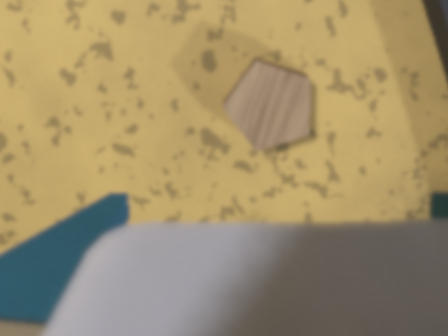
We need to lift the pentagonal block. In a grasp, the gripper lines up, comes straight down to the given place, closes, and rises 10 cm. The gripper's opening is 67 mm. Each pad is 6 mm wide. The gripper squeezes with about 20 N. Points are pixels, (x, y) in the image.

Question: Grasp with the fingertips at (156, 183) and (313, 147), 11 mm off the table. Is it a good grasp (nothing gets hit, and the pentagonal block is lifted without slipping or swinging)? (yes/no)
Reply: no
